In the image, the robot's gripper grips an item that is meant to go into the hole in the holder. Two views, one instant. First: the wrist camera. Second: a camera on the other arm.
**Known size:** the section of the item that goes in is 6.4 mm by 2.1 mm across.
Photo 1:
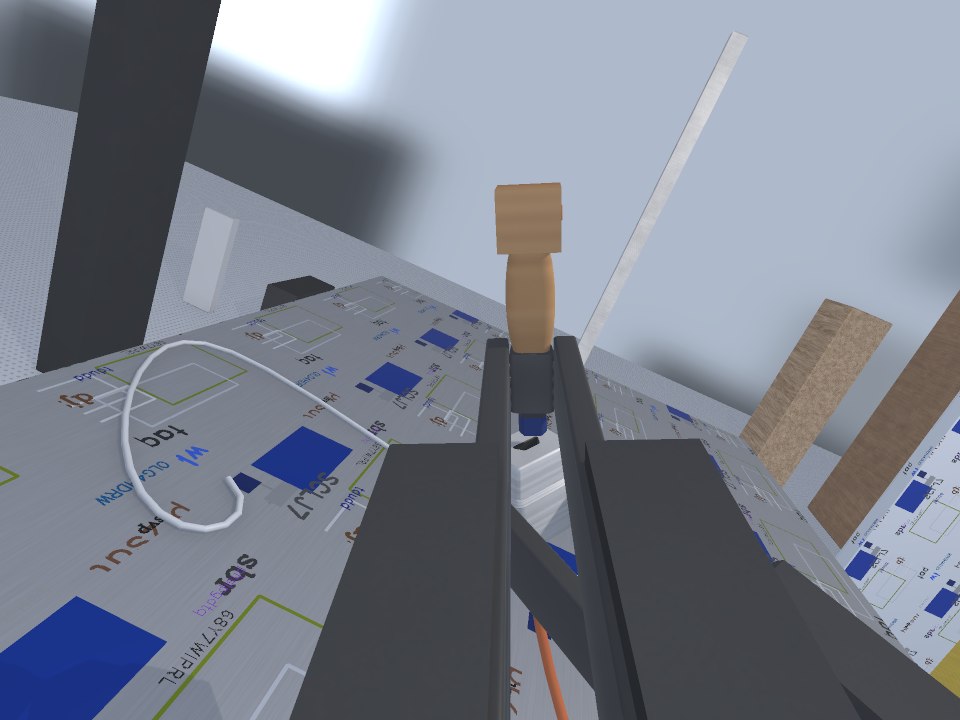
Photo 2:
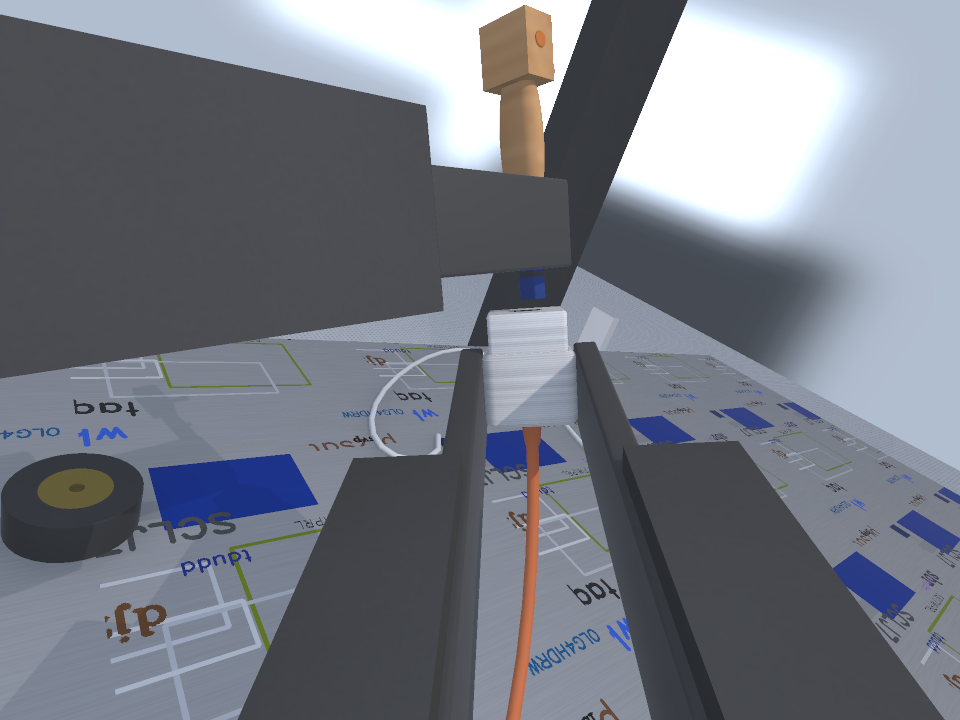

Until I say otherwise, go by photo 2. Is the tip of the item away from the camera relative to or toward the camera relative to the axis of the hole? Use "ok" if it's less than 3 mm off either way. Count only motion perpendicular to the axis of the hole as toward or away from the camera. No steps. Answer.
ok

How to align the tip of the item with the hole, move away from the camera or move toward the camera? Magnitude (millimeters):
0 mm

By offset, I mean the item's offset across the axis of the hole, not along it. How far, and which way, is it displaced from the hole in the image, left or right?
1 mm right

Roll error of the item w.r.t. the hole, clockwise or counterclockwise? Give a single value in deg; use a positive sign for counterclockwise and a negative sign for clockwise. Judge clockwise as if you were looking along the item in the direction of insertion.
-42.3

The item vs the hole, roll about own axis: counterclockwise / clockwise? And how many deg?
clockwise, 42.3 degrees

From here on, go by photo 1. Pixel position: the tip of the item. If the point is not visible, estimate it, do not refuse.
(532, 433)

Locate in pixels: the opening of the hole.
(528, 444)

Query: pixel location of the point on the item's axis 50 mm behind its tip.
(528, 211)

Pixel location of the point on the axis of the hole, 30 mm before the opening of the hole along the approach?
(526, 321)

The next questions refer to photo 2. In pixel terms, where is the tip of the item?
(530, 298)

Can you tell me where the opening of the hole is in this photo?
(525, 310)

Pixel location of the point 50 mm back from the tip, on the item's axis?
(516, 46)

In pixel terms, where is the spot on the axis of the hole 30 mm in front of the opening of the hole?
(518, 165)

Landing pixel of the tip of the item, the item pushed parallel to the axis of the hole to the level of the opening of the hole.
(531, 310)

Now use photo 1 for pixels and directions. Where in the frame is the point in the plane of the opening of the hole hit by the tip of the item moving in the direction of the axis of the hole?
(532, 442)
